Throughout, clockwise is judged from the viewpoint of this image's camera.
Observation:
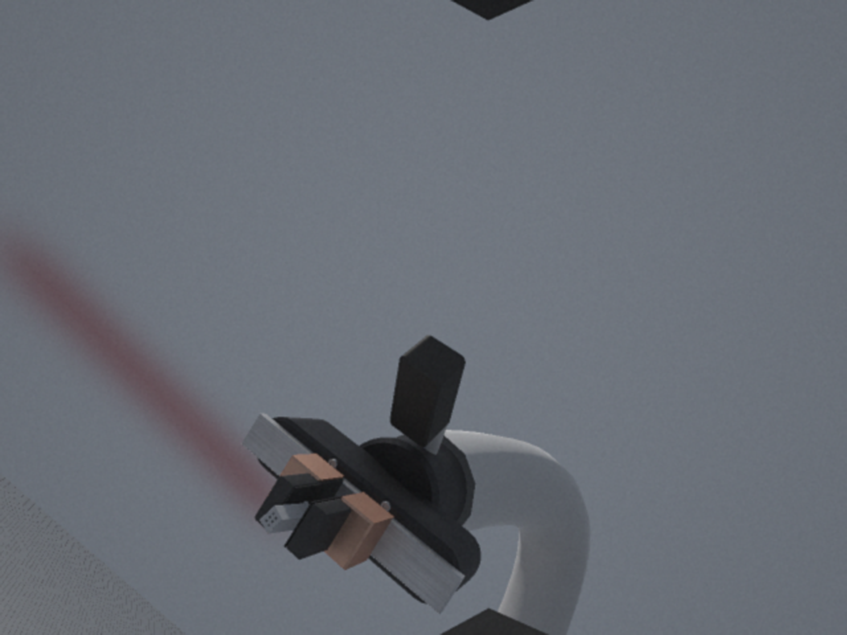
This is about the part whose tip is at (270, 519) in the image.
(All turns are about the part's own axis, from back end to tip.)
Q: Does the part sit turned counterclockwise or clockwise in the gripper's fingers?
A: Clockwise
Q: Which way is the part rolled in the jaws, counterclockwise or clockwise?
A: Clockwise
